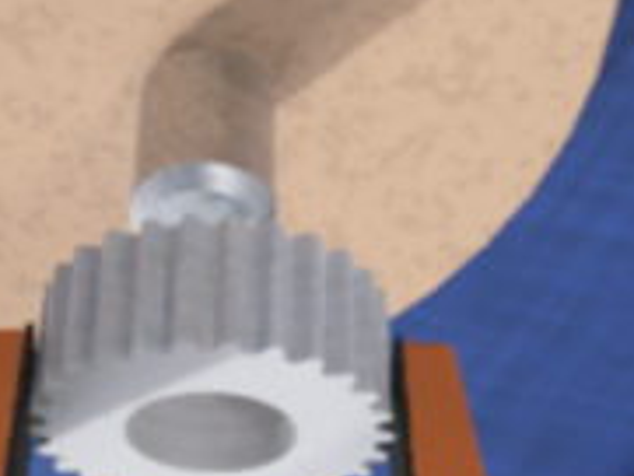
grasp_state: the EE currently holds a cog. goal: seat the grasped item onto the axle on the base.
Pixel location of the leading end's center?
[214, 310]
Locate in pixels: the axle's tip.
[202, 228]
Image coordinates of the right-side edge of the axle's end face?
[257, 230]
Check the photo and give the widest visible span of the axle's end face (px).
110 px
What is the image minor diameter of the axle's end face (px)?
75 px
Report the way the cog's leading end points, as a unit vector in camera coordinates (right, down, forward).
[0.03, -0.73, 0.69]
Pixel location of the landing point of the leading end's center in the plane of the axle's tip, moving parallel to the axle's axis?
[218, 203]
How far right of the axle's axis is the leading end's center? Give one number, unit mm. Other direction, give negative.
1.3
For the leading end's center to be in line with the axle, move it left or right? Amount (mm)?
Left, 1.3 mm
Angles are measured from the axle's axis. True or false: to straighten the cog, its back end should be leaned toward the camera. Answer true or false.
true
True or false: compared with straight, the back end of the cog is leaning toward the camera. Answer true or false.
false
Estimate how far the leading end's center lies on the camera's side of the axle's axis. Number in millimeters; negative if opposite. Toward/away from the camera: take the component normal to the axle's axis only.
3.2
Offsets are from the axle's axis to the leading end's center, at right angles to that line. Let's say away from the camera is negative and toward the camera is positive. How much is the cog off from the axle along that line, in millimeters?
+3.2 mm
